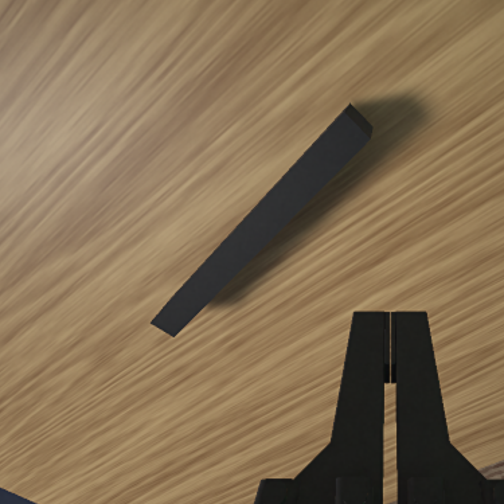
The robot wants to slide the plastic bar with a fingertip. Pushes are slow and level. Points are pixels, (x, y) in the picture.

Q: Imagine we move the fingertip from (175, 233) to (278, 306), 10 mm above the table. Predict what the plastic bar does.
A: It slides, and turns counterclockwise by about 40° (seen from above).

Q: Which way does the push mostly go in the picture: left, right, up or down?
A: right
